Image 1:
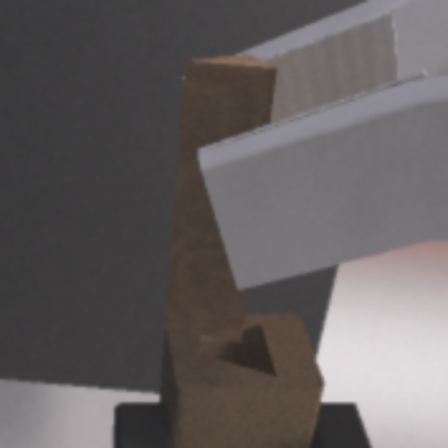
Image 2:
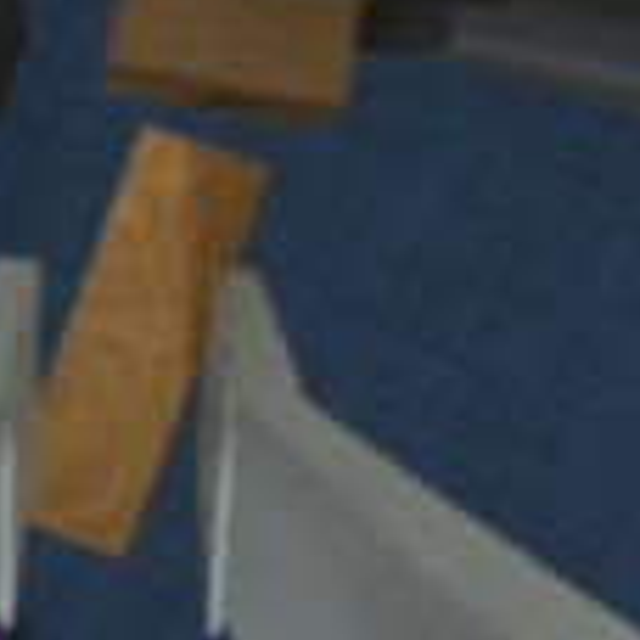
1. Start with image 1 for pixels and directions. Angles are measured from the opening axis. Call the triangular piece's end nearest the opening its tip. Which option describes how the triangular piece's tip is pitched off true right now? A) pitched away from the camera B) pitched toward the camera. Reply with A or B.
B

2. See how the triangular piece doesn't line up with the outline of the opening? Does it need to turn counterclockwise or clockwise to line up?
clockwise

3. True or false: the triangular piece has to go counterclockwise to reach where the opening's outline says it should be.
False.

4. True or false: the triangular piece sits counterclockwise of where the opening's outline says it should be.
True.

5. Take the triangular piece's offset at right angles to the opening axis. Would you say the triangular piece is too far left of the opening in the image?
Yes

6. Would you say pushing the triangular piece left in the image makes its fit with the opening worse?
Yes

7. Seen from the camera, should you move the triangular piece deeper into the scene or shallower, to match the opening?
Deeper

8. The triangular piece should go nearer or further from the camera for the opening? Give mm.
Further, 2 mm.
